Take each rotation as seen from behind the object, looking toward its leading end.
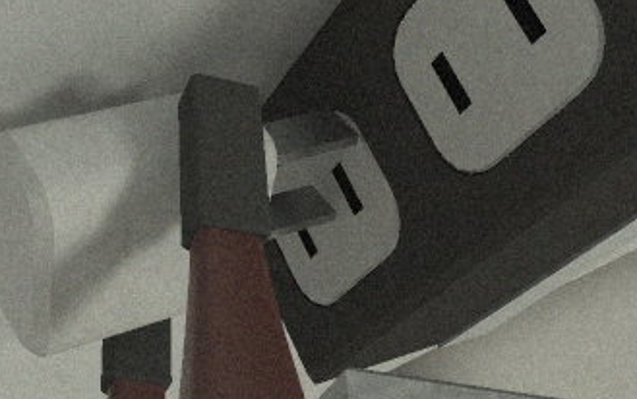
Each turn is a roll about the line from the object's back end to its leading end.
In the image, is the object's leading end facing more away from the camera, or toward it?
Away

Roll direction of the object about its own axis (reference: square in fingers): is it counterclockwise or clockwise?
Counterclockwise
